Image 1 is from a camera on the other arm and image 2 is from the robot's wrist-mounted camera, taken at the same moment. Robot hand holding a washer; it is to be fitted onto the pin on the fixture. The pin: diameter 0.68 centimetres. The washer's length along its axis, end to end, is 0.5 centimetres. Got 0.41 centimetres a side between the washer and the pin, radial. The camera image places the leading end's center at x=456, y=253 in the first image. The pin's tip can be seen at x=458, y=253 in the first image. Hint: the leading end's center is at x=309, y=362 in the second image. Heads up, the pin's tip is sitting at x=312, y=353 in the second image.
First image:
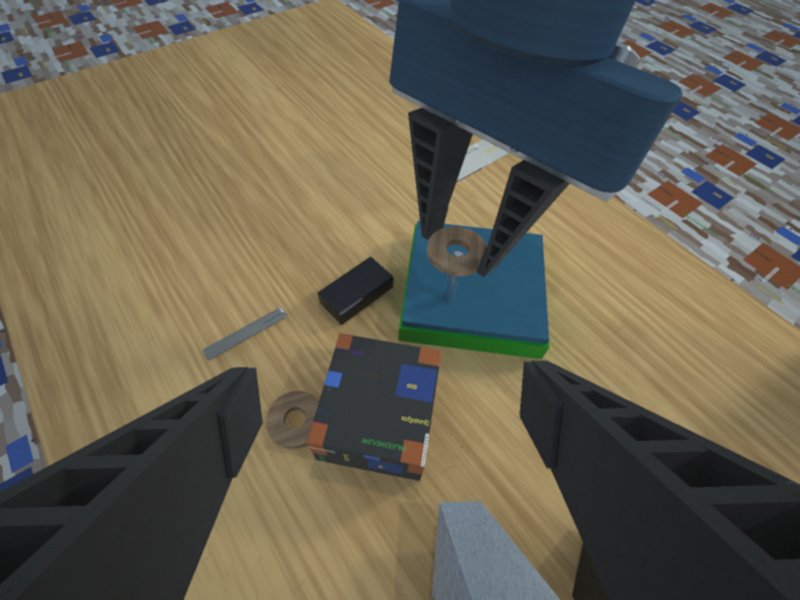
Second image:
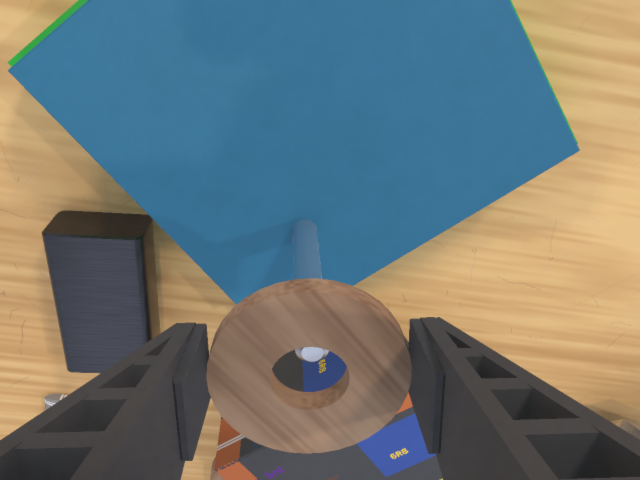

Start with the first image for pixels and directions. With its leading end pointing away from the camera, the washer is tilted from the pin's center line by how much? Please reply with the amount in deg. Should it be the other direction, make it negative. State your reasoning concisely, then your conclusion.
Leading end at x=456, y=253
10 mm back along its center line: x=458, y=242
If it were straight, that would be at x=458, y=243
The difference has a component of 0.7 px away from the camera
At about 1.21 px/mm, that's 0.7 / 1.21 = 0.6 mm
Its back end leans asin(0.6 / 10) = 3° that way, so its leading end points towards the camera
So: -3
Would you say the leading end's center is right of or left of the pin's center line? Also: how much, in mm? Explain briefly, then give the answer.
Leading end at x=456, y=253, pin at x=458, y=253
Gap along the axis ≈ 1.2 mm
Pushed straight on, it lands at x=456, y=254
Its miss has a component of 1.9 px left
Scale that way ≈ 1.55 px/mm
Offset = 1.9 / 1.55 = 1.2 mm
So: Left, 1.2 mm
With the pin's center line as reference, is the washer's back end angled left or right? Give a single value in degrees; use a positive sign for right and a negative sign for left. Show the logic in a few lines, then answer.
Leading end at x=456, y=253
10 mm back along its center line: x=458, y=242
If it were straight, that would be at x=458, y=243
The difference has a component of 0.2 px right
At about 1.61 px/mm, that's 0.2 / 1.61 = 0.1 mm
Its back end leans asin(0.1 / 10) = 1° that way, so its leading end points left
So: 1
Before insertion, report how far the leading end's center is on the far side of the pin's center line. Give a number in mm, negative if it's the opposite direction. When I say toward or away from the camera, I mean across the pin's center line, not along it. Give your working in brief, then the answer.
The first image: leading end at x=456, y=253, pin at x=458, y=253
The second image: leading end at x=309, y=362, pin at x=312, y=353
Let g be the gap along the axis, d the offset away from the first image's camera, and s the offset to the right in the first image
s ≈ -1.2 mm
In the first image it looks 0.2 mm out along the axis: 0.65 g + 0.76 d = 0.2
In the second image it looks 1.8 mm out along the axis: 0.66 g - 0.67 d - 0.34 s = 1.8
Solving: g = 1.3 mm, d = -0.8 mm
So: -0.8
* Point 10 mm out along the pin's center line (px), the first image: x=460, y=243
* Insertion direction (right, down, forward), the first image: [-0.02, 0.55, 0.84]
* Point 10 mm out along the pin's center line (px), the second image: x=314, y=390
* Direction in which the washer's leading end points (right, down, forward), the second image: [-0.04, -0.44, 0.90]
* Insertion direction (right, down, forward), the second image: [-0.05, -0.49, 0.87]
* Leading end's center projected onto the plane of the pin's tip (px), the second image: x=309, y=358
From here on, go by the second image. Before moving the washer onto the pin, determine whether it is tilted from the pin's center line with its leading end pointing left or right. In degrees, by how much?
Right, 1°
